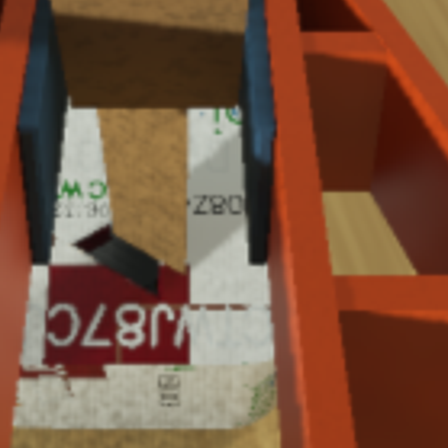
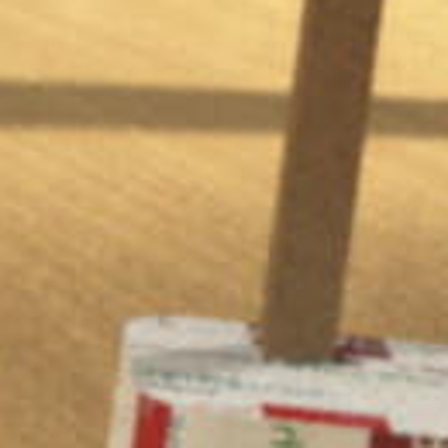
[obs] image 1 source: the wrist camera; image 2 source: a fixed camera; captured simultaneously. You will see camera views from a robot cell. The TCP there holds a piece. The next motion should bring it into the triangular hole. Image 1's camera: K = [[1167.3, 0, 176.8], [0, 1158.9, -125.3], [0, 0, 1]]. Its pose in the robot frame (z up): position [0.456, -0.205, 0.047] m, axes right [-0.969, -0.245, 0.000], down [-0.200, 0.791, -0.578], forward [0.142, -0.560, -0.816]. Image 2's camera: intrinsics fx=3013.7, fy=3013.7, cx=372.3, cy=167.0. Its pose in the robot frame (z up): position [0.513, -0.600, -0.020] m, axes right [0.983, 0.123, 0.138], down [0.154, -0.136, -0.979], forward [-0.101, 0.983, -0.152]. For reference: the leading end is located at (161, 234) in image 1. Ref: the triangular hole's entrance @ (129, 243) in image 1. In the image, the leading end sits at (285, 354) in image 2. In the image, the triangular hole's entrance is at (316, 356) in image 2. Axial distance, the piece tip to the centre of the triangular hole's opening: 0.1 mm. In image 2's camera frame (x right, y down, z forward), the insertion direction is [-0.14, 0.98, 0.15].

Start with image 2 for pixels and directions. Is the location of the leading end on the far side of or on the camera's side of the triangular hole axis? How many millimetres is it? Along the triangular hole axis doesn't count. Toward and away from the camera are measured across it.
camera's side, 1.6 mm

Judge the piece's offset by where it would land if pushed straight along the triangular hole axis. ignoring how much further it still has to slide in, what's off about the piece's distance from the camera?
it's too close

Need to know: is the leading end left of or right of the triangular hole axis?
left

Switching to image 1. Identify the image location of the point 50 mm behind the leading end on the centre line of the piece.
(155, 54)

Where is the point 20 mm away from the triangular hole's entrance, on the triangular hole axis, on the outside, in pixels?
(123, 185)

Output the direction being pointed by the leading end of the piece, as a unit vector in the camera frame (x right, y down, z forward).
[0.00, 0.58, 0.82]

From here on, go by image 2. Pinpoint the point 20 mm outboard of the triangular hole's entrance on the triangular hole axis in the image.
(339, 194)

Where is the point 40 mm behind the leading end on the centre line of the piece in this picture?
(330, 24)

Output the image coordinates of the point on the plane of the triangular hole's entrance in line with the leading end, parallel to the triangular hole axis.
(284, 355)

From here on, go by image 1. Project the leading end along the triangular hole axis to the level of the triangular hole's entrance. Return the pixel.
(161, 234)

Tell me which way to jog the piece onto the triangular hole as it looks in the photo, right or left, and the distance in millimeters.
Left, 4.1 millimeters

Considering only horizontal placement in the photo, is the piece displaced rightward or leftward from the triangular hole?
It's displaced rightward.
